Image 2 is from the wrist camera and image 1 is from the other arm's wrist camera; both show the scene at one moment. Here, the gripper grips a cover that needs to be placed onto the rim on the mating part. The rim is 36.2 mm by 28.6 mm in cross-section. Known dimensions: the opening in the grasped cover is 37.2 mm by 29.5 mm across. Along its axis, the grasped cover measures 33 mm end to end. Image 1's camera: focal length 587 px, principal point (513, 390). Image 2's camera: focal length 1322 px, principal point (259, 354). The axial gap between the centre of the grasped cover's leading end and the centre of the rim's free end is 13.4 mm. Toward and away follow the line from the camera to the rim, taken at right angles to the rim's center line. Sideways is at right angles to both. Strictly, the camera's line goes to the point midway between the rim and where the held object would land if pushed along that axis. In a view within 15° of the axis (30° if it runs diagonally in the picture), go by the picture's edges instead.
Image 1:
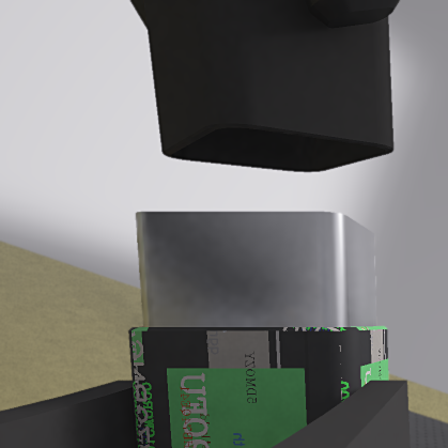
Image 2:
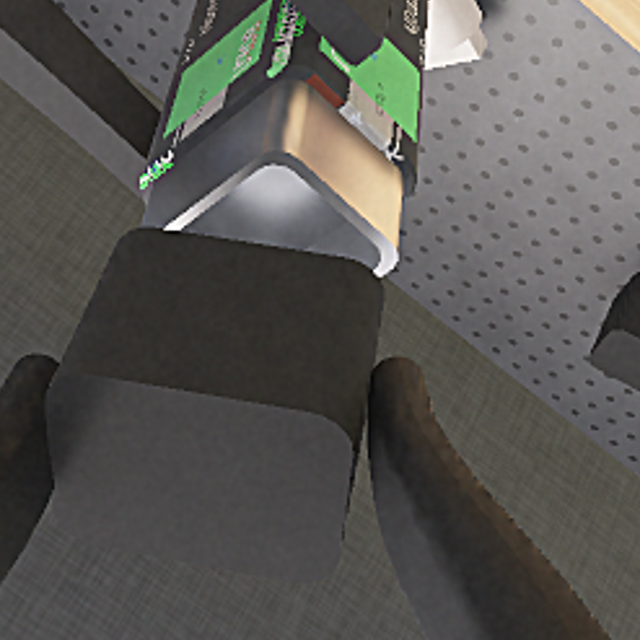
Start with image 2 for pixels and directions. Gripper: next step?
Tilt the cover's back end 4° right and 3° farther from the camera, pivoting on its leading end. Turn it 48° counterclockwise, as seen from its back end. Shift the cover 2.2 mm closer to the camera. Then slide it straight on.
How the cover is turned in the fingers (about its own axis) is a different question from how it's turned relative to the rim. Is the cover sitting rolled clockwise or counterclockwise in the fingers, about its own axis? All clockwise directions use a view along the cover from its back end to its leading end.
clockwise
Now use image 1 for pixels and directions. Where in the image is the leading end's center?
(276, 153)
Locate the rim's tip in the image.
(267, 225)
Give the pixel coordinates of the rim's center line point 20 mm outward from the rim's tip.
(261, 115)
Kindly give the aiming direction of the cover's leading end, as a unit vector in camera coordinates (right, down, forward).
[0.00, 0.98, 0.21]
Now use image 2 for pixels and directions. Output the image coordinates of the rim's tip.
(261, 260)
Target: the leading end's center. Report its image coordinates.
(244, 328)
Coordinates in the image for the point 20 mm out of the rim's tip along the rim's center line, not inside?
(244, 349)
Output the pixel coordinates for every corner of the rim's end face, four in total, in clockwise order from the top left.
(118, 263), (278, 140), (409, 258), (246, 363)
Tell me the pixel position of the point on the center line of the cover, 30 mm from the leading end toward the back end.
(200, 468)
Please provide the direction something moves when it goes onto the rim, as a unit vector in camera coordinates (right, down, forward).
[0.12, -0.69, 0.71]
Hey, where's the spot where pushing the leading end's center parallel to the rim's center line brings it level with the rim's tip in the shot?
(256, 270)
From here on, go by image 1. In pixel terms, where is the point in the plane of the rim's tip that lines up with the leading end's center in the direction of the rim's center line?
(279, 225)
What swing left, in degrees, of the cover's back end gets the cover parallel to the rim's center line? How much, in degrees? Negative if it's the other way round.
-2
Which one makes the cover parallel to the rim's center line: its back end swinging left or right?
right
